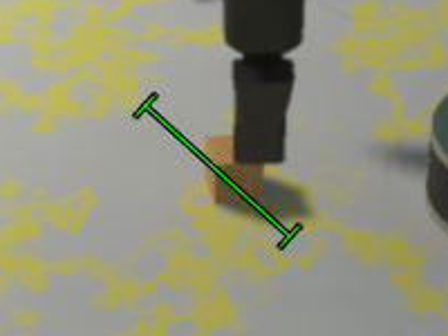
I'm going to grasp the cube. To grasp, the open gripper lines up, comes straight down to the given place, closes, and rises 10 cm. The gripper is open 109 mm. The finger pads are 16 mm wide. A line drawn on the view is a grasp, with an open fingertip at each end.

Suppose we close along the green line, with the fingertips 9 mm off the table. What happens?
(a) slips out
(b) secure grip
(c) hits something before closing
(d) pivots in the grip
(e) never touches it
b
